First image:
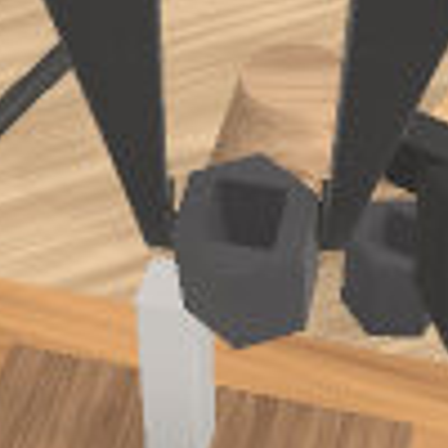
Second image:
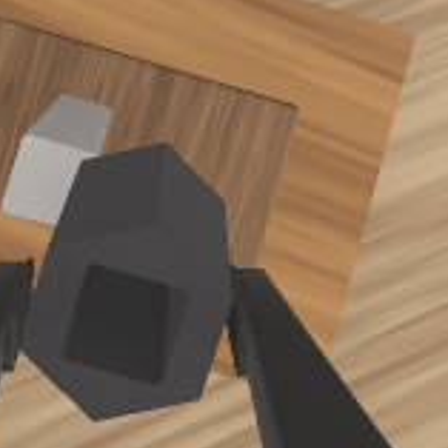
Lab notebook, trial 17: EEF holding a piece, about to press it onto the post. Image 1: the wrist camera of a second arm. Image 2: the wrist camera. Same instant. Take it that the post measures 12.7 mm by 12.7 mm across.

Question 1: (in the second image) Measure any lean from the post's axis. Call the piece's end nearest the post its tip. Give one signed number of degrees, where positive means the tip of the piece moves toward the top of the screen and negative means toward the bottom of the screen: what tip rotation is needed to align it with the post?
-11
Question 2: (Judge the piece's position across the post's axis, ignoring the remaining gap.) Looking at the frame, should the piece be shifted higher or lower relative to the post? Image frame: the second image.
Higher
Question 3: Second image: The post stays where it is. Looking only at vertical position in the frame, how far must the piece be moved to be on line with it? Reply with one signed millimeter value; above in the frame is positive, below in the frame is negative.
+5 mm
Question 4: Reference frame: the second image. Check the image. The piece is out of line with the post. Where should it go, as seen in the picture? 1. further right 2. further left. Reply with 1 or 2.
2
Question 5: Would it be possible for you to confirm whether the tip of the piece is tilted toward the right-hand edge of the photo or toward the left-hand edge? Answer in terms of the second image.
It is tilted toward the right-hand edge.
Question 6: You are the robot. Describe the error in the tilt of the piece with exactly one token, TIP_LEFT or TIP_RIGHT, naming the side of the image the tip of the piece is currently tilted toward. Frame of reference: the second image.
TIP_RIGHT
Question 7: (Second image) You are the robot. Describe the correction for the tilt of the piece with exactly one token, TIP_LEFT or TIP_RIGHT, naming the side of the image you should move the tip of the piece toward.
TIP_LEFT
